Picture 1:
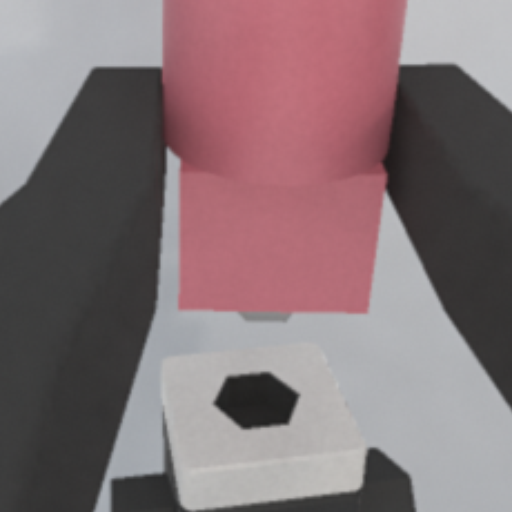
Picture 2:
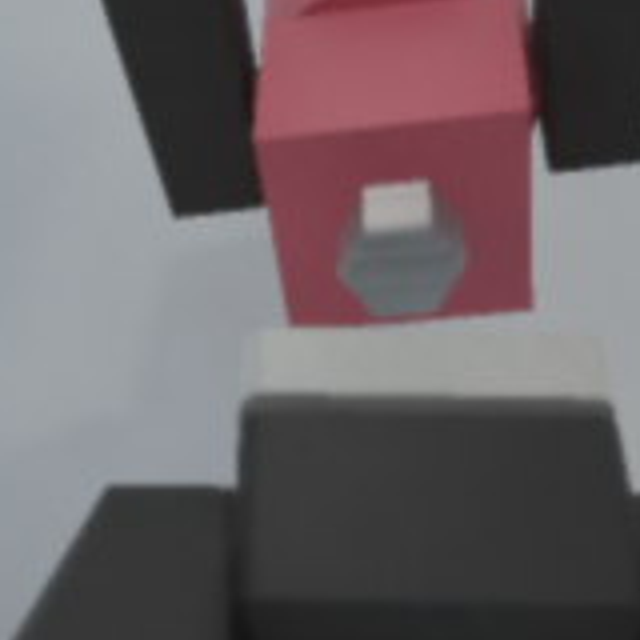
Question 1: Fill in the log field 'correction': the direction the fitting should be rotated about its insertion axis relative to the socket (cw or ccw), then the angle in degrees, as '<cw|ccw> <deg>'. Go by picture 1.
ccw 9
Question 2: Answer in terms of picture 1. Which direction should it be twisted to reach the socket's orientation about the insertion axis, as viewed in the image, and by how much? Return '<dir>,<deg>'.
counterclockwise,9
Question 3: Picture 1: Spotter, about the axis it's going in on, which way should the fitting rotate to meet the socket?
Counterclockwise
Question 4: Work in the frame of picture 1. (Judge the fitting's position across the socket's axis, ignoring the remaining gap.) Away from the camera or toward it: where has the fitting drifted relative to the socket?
Toward it
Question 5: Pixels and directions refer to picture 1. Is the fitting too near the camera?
Yes
